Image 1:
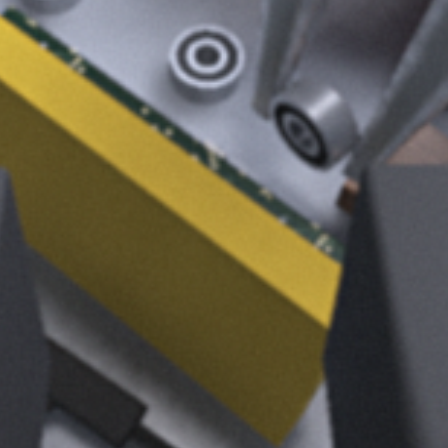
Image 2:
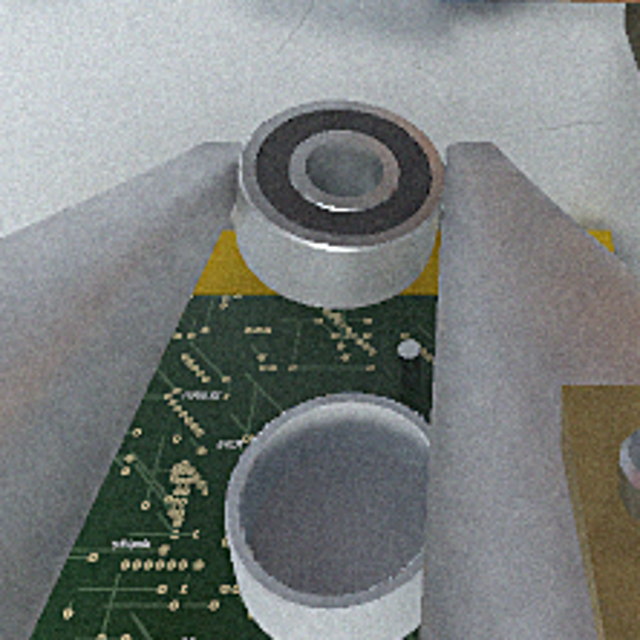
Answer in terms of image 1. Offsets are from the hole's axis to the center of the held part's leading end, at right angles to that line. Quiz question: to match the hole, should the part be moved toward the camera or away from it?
Toward it

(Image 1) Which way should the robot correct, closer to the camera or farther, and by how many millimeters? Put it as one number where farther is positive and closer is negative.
-15.1 mm

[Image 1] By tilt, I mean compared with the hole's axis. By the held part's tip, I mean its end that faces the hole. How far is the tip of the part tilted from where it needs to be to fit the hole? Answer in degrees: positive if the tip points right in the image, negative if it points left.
-9°

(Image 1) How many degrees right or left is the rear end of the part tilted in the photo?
9° right.

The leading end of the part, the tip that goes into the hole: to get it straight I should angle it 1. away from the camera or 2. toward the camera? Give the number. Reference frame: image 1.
2

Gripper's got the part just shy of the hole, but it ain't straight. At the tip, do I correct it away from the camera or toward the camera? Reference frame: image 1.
Toward

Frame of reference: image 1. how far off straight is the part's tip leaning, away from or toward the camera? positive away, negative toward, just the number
+5°
